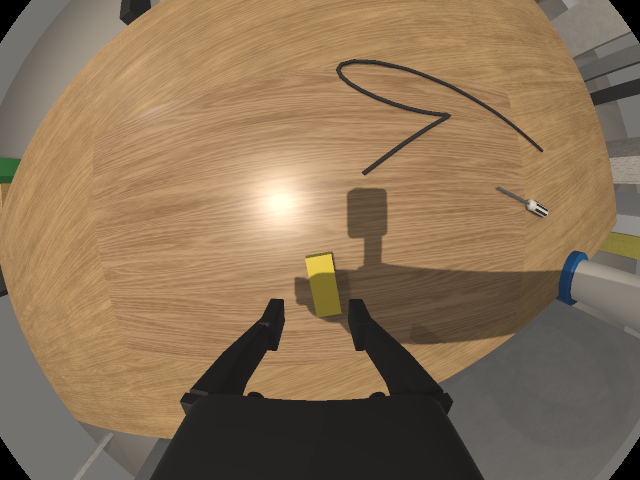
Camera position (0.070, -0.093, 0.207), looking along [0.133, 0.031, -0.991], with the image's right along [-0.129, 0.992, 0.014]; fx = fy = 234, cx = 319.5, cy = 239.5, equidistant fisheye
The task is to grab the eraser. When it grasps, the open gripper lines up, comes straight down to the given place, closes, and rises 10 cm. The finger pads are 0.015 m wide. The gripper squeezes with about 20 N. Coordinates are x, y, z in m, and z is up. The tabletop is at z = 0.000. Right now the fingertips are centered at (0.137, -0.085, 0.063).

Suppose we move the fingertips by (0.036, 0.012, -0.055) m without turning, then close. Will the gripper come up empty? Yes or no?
Yes

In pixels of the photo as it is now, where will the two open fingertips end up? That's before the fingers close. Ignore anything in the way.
(301, 322) and (346, 321)

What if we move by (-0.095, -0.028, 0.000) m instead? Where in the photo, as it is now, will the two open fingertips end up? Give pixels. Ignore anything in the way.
(257, 162) and (325, 161)

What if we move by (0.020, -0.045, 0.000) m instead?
(222, 325) and (279, 329)
